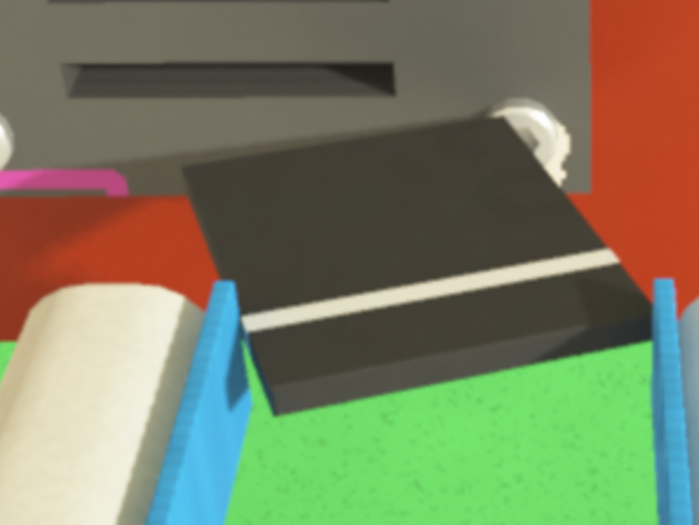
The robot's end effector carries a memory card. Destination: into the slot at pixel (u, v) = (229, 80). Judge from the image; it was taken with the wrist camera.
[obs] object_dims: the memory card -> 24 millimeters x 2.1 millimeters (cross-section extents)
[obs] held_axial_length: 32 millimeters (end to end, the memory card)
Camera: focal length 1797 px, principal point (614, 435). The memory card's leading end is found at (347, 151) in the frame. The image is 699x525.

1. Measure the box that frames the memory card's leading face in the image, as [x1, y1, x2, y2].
[181, 113, 504, 191]
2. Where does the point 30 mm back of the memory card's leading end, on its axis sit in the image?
(462, 348)
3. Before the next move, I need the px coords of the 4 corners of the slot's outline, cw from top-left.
(59, 63), (393, 61), (396, 97), (66, 98)
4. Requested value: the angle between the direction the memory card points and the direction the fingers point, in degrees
20°
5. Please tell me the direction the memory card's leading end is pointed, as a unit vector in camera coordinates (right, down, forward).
[-0.35, -0.52, 0.78]
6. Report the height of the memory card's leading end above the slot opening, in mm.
6 mm
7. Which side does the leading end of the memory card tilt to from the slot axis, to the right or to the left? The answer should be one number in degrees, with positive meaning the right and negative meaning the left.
-17
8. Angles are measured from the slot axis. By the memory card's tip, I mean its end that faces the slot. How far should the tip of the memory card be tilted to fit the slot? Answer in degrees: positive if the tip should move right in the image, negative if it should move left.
+17°
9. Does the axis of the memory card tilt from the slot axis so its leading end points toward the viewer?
No
